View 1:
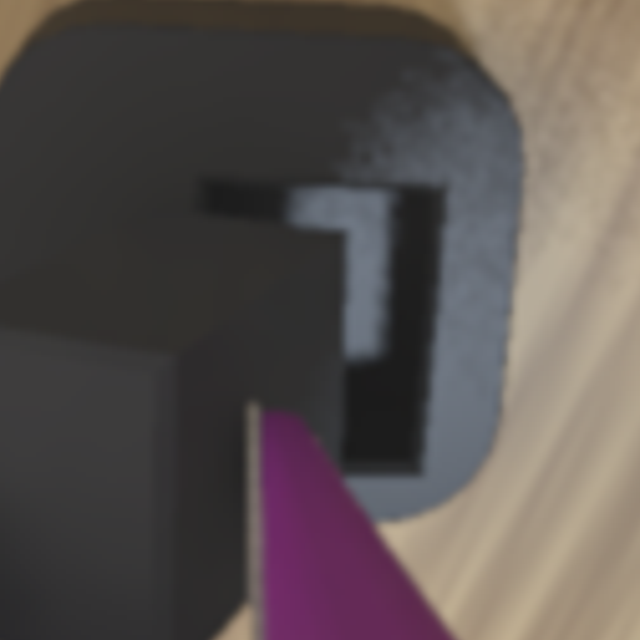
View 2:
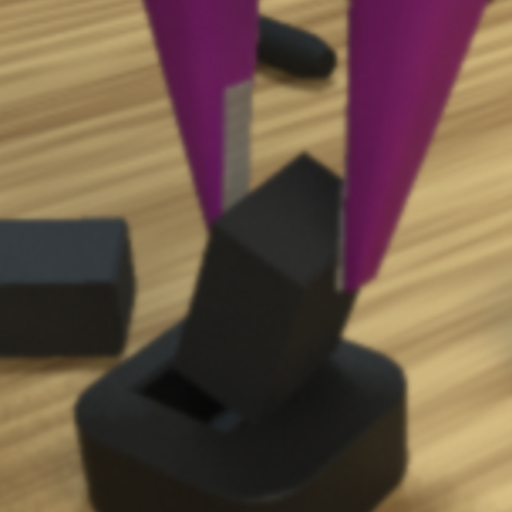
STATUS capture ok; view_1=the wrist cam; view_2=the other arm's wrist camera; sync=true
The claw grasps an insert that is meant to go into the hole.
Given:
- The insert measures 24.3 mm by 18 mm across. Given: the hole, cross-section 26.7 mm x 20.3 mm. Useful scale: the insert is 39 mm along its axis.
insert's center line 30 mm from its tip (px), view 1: x=100, y=467
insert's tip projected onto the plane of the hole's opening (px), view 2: x=256, y=378
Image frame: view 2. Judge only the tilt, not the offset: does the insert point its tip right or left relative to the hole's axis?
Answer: left
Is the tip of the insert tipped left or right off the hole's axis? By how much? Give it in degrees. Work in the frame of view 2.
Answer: left, 14.4°
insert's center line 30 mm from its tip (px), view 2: x=293, y=249
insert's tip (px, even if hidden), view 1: x=249, y=350
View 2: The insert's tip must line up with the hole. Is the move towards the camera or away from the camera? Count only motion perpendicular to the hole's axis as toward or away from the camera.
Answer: away
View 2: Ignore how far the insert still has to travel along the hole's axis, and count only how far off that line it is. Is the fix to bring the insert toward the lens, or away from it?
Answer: Away from the lens, 3 mm.
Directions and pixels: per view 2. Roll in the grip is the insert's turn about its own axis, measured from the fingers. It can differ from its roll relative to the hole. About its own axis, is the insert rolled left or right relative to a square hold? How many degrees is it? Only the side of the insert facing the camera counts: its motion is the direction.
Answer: left, 1.5°
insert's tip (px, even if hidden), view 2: x=255, y=362
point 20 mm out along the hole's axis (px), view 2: x=220, y=276
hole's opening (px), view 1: x=312, y=332
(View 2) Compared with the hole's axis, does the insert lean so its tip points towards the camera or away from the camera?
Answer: away
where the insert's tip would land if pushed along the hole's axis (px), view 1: x=248, y=336
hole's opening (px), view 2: x=229, y=369
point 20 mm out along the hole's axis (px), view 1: x=327, y=421
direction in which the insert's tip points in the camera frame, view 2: [-0.34, 0.60, 0.73]
